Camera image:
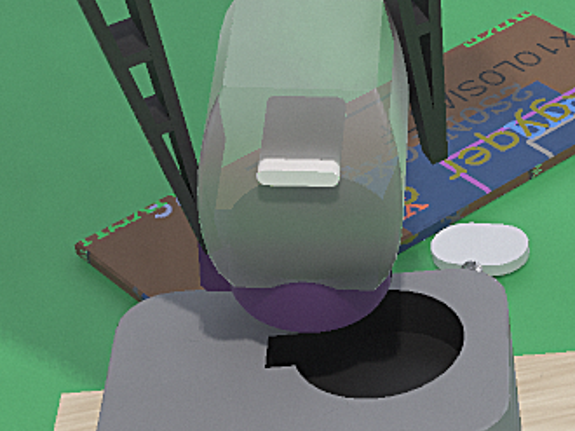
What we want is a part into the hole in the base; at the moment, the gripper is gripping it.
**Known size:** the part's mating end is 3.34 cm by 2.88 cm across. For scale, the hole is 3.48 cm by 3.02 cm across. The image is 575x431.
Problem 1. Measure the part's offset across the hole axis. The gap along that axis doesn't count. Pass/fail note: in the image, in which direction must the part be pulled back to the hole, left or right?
Right

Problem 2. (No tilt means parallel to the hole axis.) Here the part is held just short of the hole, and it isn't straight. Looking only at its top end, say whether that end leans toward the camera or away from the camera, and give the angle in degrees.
Toward the camera, 5°

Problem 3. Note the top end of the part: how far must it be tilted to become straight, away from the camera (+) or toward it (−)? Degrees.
5°

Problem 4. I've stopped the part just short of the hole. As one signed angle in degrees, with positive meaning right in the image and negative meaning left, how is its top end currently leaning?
6°

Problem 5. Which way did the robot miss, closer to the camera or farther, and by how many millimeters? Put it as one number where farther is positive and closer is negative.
+12.0 mm

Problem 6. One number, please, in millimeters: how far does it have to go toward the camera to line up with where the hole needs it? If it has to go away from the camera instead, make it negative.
+12.0 mm

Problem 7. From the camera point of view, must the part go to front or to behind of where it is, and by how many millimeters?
To front, 12.0 mm
